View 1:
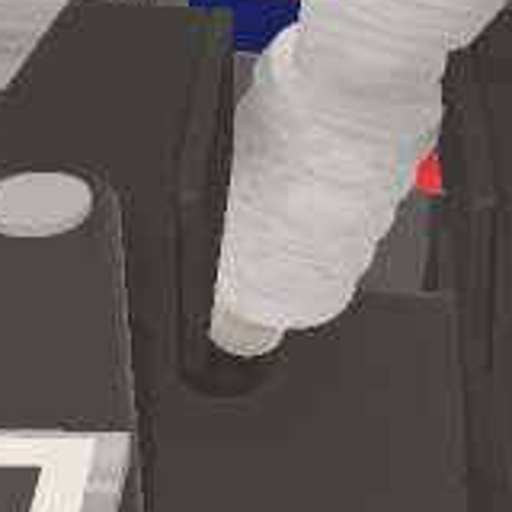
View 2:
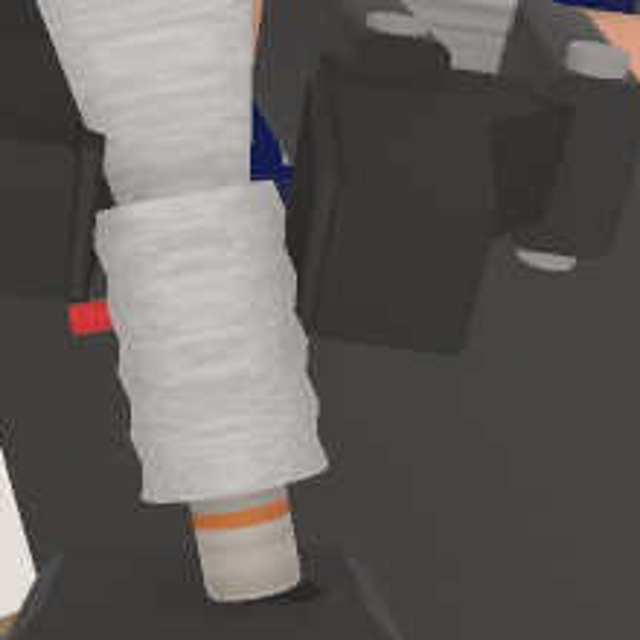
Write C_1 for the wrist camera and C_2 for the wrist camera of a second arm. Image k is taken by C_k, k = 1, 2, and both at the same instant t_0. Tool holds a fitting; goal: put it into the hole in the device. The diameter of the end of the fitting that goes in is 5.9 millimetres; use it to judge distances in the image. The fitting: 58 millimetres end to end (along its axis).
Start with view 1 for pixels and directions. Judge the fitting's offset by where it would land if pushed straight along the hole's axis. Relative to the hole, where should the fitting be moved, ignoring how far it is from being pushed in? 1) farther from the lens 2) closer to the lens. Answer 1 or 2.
2
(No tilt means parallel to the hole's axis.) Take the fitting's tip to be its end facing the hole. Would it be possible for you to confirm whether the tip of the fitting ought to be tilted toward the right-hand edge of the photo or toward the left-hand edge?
It ought to be tilted toward the right-hand edge.
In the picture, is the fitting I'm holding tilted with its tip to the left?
Yes
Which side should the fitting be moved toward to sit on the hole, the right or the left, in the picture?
left
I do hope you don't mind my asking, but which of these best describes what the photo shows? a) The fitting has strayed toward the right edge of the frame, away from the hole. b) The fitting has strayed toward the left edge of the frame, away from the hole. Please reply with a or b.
a
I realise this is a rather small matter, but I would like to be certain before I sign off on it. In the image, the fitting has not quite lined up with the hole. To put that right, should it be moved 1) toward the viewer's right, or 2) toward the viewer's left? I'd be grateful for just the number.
2
